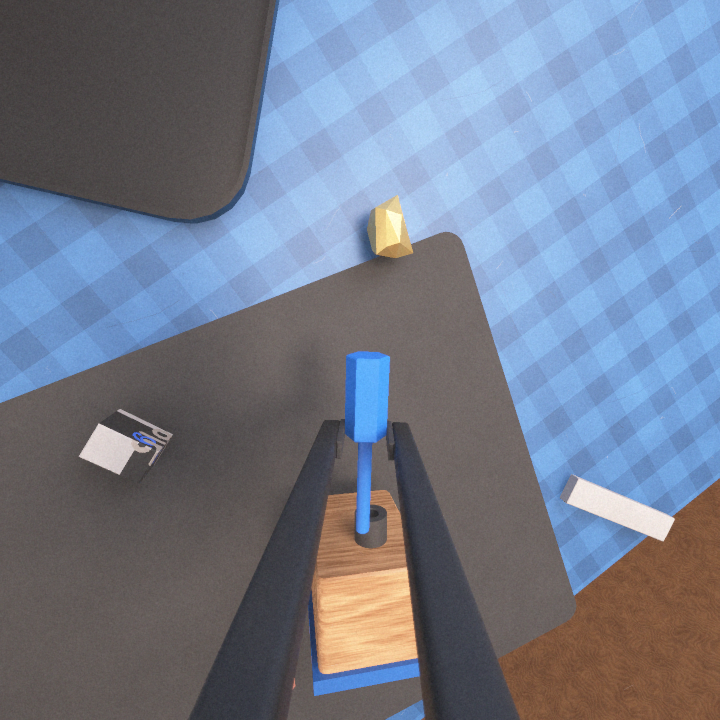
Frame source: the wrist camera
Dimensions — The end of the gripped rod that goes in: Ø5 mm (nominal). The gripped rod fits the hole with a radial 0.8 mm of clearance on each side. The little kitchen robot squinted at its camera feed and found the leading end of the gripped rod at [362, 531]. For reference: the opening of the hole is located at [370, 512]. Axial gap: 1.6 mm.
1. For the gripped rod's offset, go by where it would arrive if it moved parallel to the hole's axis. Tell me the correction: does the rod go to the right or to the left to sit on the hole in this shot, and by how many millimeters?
To the right, 3.3 millimeters
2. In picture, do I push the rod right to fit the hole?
Yes
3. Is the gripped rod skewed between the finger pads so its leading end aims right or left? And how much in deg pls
0.0°
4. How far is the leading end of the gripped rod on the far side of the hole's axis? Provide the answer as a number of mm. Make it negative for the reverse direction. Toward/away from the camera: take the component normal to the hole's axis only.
-15.5
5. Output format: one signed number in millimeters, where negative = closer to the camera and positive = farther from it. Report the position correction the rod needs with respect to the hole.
15.5
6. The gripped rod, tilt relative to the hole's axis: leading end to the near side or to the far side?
Far side
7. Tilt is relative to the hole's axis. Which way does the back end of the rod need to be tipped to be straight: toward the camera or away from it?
The back end needs to be tipped away from the camera.
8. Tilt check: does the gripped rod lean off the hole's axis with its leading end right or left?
Left
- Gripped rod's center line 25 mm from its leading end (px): [364, 468]
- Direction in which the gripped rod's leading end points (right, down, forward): [-0.03, 0.98, 0.20]
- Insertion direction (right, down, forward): [0.00, 0.99, 0.15]
